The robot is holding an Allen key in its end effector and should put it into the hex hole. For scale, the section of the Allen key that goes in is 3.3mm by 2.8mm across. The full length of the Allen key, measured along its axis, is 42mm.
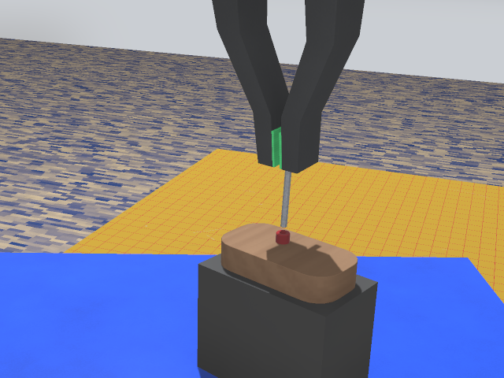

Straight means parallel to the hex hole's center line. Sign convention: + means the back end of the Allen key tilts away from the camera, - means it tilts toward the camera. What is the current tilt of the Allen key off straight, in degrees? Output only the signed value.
+6.0

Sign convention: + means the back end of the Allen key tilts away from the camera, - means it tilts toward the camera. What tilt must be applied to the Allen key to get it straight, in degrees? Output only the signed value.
-6.0

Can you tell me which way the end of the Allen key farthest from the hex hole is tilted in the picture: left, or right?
Right

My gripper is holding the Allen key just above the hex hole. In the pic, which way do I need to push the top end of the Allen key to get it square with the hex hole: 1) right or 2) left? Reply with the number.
2

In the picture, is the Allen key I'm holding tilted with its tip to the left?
Yes

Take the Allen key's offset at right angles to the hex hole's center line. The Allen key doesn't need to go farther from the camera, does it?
No, it doesn't.

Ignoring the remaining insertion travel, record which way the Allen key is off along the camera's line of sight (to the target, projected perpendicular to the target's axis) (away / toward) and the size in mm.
Away, 3.2 mm
